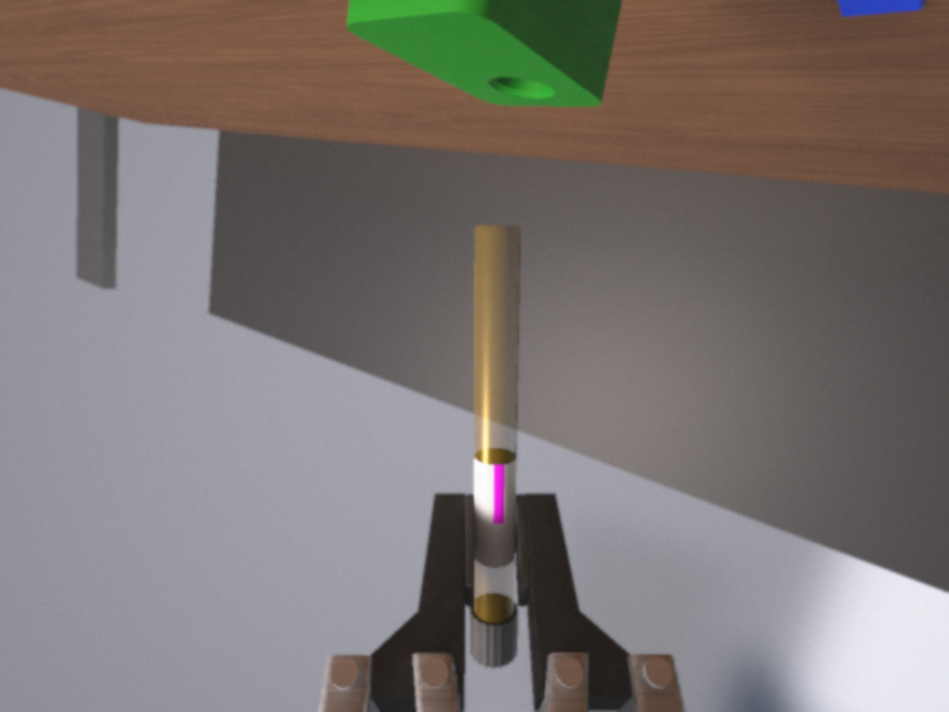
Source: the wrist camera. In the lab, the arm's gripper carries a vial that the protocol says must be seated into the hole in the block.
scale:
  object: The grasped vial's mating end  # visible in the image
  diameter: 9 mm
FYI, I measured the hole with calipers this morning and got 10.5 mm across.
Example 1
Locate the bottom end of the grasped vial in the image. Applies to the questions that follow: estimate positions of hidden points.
(497, 225)
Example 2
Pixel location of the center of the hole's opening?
(521, 88)
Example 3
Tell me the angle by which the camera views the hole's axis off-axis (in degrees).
76
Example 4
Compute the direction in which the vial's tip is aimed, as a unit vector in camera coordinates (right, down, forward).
[0.00, -0.97, -0.24]
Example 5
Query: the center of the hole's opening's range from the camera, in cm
11.0 cm
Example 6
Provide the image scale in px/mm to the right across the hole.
5.5
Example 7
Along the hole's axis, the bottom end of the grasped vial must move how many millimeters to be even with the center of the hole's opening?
24.7 mm
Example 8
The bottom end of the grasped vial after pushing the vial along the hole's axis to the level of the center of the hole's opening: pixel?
(521, 88)
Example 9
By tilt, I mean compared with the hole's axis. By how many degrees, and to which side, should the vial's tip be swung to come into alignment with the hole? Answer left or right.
10 degrees, right
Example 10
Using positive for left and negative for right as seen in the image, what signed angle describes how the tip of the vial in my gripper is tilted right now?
10°
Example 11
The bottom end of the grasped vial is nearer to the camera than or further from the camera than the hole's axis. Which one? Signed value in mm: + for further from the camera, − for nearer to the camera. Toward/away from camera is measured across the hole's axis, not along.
0.1
